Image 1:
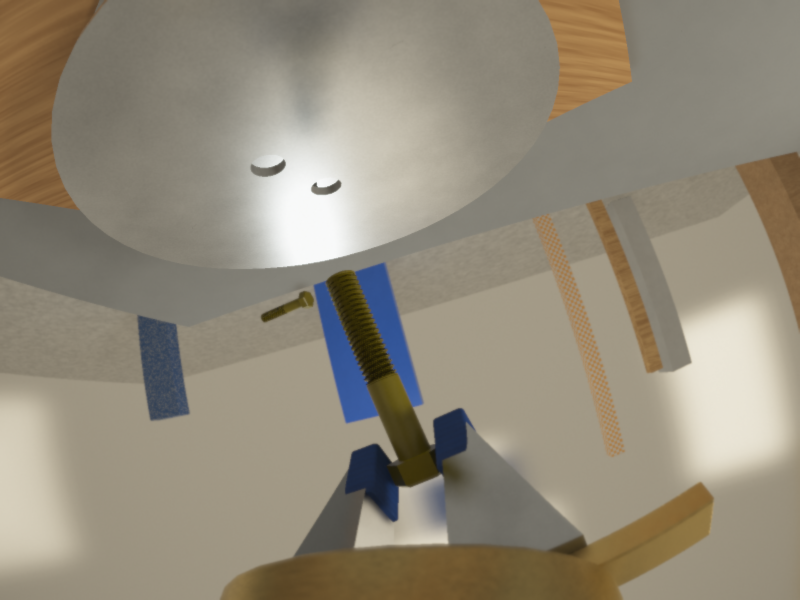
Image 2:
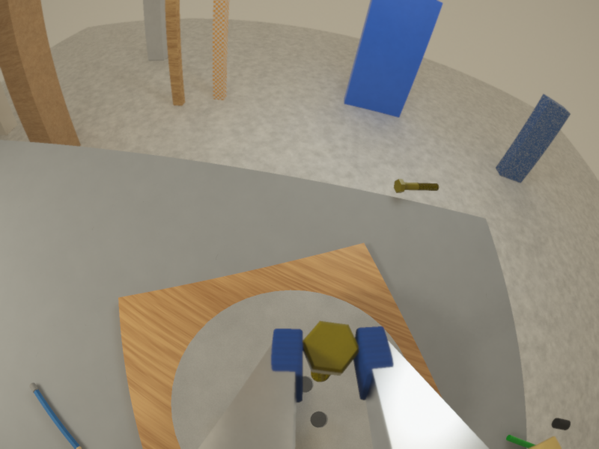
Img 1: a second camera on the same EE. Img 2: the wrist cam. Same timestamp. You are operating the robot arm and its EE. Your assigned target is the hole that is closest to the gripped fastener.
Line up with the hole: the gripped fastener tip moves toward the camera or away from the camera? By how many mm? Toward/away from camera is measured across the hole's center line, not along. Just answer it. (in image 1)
5 mm toward
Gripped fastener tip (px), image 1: (340, 277)
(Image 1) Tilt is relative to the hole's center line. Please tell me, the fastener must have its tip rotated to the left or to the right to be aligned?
To the right.
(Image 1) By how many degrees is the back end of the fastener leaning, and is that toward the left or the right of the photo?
8°, toward the right.
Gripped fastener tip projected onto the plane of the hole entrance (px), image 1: (322, 194)
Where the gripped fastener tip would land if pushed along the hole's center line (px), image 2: (309, 379)
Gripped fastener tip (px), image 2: (320, 372)
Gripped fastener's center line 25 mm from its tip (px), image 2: (322, 366)
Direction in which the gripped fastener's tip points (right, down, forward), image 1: [-0.40, -0.88, 0.27]
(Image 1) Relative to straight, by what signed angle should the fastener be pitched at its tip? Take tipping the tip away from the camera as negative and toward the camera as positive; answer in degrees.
+3°
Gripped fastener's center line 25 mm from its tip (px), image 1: (365, 340)
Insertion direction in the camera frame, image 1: [-0.26, -0.94, 0.24]
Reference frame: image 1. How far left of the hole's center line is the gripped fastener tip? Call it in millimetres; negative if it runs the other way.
2
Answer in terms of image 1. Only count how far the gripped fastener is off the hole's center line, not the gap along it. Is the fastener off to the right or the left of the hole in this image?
The left
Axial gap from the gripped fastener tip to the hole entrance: 36 mm
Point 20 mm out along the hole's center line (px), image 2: (309, 381)
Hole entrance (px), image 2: (305, 384)
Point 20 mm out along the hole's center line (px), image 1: (335, 231)
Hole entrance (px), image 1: (326, 186)
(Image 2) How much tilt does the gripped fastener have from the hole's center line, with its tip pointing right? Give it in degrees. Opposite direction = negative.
9
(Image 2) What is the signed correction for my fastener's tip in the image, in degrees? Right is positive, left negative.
-9°
